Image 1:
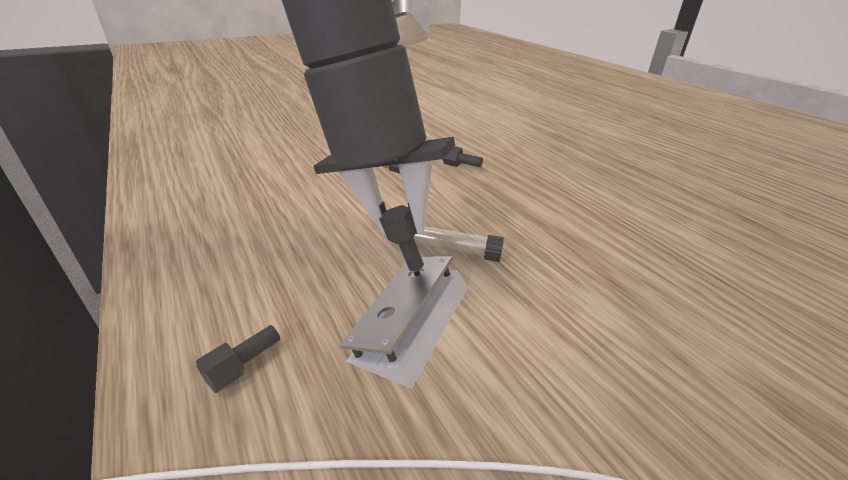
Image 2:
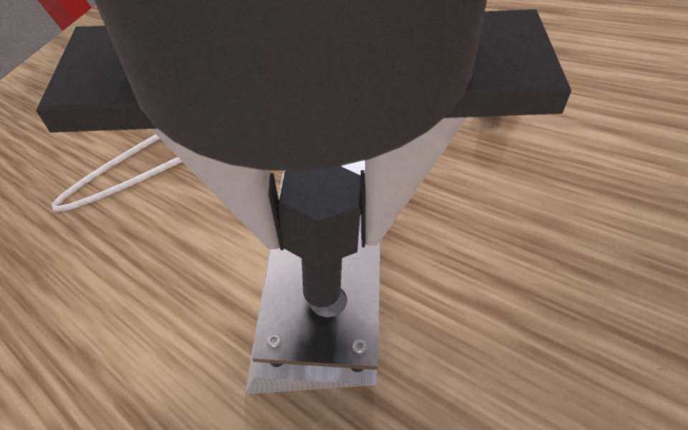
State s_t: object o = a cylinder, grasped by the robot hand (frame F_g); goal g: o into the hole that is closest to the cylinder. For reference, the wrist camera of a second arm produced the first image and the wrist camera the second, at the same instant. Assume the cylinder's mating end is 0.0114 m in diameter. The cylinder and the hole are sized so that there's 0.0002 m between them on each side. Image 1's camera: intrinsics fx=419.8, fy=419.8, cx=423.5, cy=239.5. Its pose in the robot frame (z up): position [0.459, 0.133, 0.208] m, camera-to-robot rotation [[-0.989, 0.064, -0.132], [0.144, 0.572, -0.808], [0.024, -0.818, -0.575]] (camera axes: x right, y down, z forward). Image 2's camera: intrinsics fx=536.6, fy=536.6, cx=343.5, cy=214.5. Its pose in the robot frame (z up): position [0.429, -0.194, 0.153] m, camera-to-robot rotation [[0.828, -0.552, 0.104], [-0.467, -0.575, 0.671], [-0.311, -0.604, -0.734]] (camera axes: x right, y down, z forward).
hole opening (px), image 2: (328, 299)
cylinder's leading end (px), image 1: (416, 266)

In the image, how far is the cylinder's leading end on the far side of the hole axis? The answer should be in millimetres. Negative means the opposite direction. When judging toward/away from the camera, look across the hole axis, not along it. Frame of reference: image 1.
-1.0

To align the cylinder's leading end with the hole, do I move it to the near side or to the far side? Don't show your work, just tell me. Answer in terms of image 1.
far side
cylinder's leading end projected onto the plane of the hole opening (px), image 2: (321, 300)
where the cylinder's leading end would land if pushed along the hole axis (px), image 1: (418, 272)
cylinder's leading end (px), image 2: (321, 291)
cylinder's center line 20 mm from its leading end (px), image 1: (406, 242)

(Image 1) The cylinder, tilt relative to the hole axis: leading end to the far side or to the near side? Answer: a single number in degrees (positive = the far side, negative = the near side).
3

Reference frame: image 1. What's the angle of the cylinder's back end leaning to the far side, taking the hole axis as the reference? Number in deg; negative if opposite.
-3
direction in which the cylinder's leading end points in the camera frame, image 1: [0.31, 0.82, 0.48]

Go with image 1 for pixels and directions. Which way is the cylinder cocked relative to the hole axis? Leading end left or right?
right
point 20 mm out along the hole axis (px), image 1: (407, 248)
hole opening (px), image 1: (416, 272)
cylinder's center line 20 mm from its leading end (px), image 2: (321, 249)
